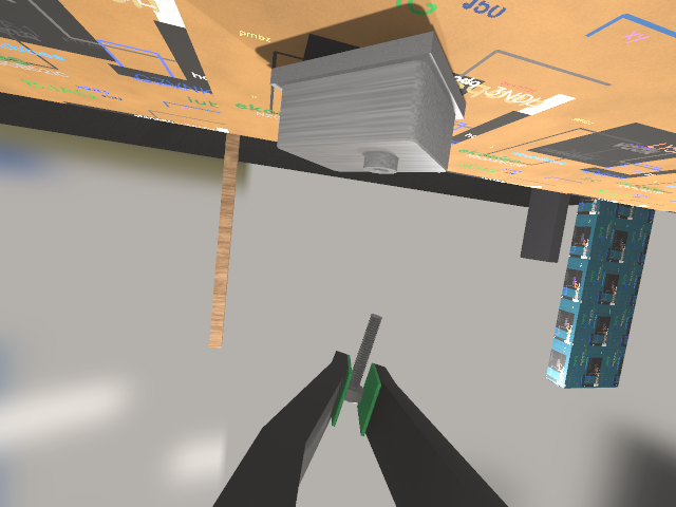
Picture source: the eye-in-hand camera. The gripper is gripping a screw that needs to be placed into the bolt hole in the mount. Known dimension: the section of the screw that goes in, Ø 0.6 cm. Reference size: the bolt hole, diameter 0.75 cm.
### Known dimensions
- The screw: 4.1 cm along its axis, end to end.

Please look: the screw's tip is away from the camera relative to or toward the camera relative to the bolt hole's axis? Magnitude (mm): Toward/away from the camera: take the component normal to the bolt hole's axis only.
Unclear from this view: probably between 7 mm toward and 4 mm away. I'd look again from closer, or from another side.
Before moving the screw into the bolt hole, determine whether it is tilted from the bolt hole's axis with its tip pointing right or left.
right
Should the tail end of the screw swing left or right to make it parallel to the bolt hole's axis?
right
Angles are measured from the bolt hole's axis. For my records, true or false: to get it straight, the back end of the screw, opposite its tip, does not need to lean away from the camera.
False
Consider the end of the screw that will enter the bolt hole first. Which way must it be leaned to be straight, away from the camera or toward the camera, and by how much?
Toward the camera, 7°
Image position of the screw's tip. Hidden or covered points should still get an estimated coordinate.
(376, 315)
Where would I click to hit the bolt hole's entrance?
(379, 170)
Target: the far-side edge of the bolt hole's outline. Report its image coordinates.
(379, 172)
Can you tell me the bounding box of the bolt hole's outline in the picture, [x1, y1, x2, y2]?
[372, 168, 387, 172]
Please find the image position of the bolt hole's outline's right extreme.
(387, 171)
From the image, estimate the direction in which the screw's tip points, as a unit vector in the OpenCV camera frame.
[0.32, -0.95, 0.00]
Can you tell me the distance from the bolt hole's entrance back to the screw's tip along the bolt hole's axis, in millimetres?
69 mm
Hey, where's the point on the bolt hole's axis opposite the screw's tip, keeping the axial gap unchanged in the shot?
(361, 310)
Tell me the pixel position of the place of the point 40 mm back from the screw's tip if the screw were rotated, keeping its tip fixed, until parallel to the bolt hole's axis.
(366, 394)
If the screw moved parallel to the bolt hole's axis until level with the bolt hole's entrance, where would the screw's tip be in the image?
(396, 170)
